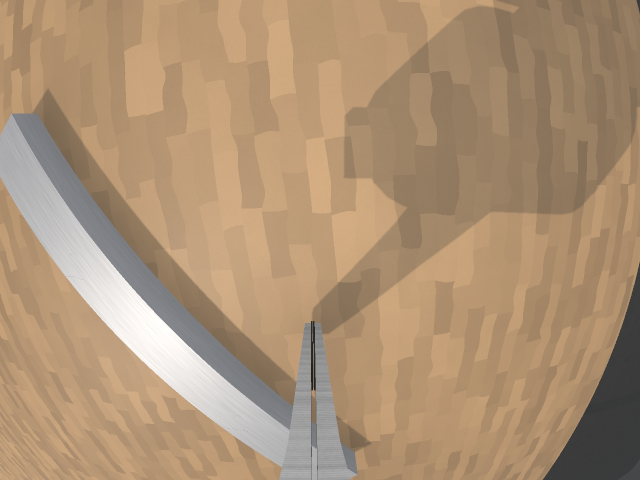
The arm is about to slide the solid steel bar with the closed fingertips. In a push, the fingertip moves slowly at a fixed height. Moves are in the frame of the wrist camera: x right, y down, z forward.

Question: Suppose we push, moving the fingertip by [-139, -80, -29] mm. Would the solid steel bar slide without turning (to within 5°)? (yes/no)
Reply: no

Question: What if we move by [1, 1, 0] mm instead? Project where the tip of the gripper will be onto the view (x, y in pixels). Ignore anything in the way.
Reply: [316, 336]

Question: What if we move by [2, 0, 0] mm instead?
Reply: [316, 333]
